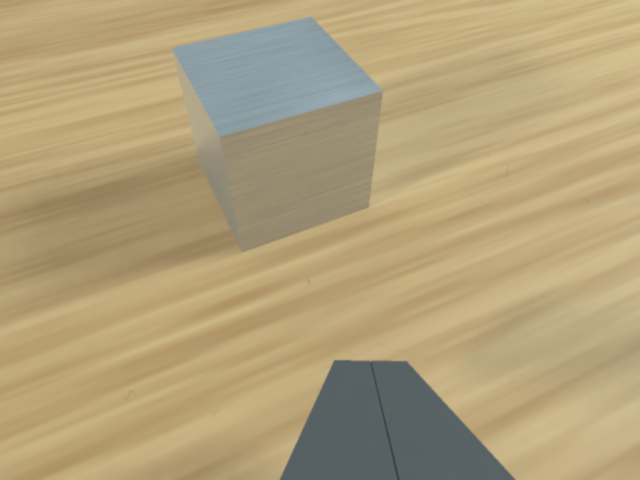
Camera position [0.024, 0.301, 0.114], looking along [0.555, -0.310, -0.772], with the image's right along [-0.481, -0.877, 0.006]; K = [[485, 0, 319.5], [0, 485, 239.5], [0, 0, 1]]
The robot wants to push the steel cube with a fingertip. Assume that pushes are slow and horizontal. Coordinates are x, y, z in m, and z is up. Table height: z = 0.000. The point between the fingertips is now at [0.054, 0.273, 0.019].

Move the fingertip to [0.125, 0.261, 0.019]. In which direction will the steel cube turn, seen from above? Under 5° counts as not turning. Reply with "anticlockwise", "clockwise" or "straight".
clockwise

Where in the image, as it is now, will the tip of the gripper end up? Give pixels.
[270, 161]

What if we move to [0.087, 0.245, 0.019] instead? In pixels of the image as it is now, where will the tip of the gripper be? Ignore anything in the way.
[392, 227]

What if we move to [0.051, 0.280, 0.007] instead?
[339, 434]

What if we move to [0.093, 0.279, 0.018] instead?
[260, 265]

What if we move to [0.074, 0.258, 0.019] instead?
[375, 282]
